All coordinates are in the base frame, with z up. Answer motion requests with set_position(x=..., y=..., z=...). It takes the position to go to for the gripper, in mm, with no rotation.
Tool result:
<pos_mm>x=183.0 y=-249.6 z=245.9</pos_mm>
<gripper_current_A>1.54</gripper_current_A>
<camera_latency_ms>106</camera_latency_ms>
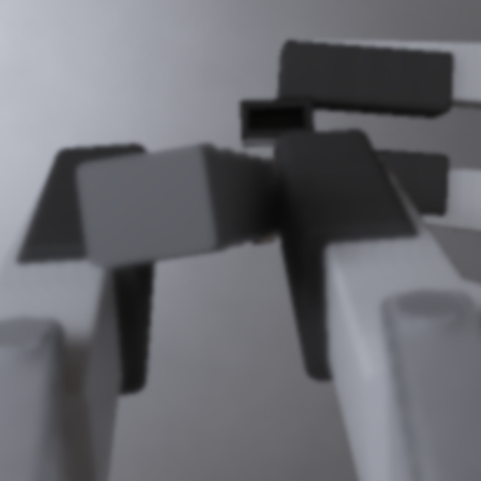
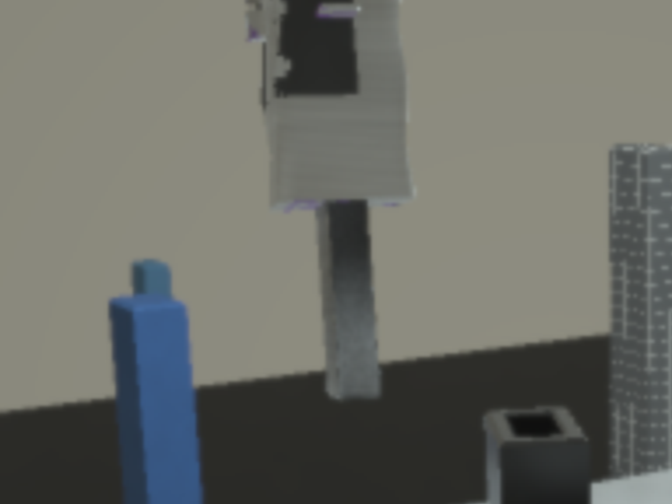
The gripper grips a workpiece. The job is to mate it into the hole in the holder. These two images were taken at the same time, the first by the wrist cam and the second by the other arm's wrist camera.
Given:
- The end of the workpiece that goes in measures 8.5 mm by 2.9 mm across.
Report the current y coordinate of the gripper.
-249.6 mm
